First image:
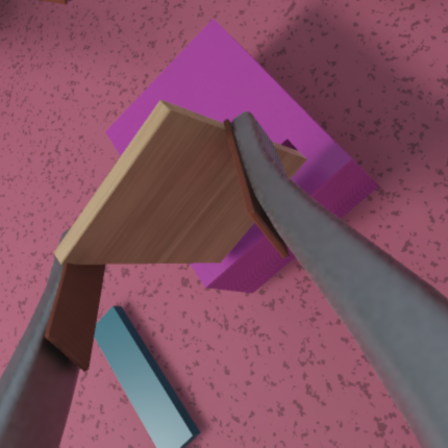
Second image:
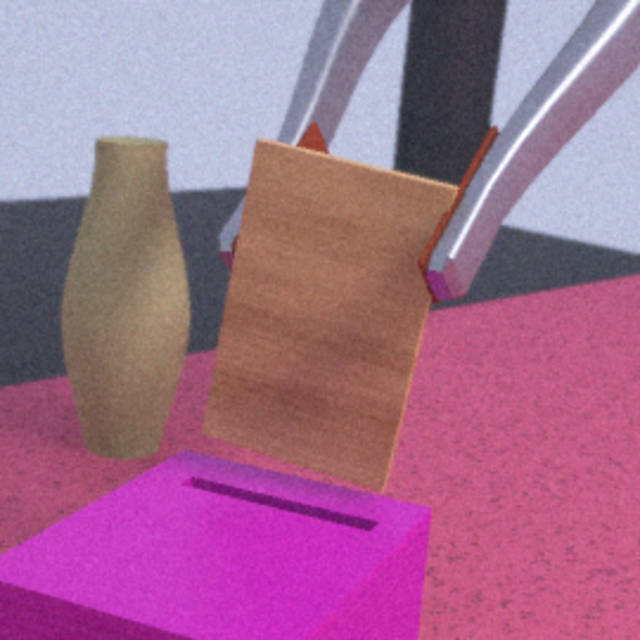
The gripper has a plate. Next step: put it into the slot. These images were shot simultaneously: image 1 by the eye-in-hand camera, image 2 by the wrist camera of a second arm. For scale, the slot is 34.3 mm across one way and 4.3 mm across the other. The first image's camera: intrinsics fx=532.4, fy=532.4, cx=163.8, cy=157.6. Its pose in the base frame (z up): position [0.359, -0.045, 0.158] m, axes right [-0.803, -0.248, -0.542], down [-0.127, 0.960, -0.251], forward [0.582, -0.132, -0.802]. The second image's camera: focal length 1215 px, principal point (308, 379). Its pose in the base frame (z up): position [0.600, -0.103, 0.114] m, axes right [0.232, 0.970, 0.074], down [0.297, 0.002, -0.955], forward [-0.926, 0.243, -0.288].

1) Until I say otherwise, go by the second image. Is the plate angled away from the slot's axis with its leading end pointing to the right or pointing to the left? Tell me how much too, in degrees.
left, 7°
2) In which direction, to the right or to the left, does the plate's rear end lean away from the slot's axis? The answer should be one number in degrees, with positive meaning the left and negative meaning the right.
-7
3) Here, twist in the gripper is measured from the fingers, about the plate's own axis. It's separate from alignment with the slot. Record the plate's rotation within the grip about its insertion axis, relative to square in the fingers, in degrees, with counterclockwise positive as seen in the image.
+15°
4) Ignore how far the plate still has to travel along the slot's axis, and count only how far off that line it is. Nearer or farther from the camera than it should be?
farther
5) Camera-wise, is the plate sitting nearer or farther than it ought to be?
farther
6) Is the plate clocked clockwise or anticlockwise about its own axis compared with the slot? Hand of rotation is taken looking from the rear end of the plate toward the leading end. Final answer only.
anticlockwise
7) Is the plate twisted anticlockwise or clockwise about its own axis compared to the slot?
anticlockwise
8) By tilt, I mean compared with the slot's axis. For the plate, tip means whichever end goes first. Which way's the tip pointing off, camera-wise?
Away from the camera.
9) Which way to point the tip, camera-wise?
Toward the camera.
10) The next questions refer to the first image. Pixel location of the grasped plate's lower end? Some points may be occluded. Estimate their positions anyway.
(258, 209)
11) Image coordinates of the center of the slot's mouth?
(241, 191)
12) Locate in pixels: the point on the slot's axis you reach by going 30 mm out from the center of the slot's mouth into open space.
(180, 162)
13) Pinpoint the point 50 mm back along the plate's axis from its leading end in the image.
(113, 186)
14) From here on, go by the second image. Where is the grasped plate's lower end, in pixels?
(292, 460)
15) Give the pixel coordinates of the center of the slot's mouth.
(277, 502)
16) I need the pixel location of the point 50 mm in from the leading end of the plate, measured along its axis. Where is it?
(354, 170)
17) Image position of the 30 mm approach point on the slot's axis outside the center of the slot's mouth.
(290, 325)
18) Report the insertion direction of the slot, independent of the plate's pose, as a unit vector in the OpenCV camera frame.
[-0.07, 0.95, 0.29]
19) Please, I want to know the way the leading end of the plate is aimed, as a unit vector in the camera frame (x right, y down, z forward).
[-0.20, 0.93, 0.31]
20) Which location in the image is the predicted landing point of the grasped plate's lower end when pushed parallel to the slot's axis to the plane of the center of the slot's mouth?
(290, 484)
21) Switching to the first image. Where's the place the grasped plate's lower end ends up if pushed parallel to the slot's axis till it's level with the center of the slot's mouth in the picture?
(265, 212)
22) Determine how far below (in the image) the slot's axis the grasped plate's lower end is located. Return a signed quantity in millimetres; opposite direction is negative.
2.2
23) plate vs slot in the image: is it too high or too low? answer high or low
low
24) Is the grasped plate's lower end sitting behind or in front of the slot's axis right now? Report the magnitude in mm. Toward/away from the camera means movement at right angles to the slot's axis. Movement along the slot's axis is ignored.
in front, 8.3 mm
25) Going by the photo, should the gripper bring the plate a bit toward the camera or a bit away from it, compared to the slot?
A bit away from the camera, 8.3 mm.
